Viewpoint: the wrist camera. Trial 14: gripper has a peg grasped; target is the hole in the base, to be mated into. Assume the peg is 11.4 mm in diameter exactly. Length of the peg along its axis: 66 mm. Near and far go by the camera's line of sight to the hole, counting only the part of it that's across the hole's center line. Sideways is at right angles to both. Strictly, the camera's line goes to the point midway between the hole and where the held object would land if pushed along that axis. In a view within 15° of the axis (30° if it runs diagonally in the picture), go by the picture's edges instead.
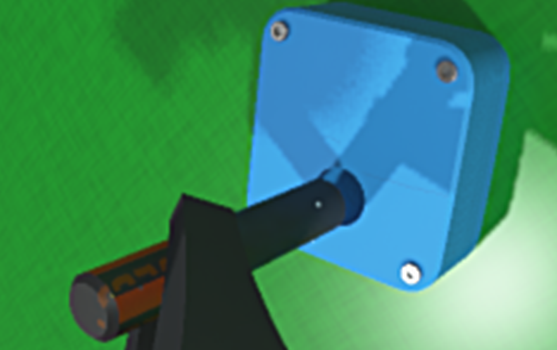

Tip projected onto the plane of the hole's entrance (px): [341, 196]
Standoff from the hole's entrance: 6.2 mm
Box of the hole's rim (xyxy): [313, 167, 365, 226]
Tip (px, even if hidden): [325, 203]
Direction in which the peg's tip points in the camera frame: [0.66, -0.18, 0.73]
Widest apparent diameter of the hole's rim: 61 px
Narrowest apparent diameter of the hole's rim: 49 px
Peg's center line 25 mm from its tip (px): [252, 237]
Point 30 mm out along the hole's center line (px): [253, 235]
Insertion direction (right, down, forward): [0.66, -0.18, 0.73]
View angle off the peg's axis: 37°
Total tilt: 0°
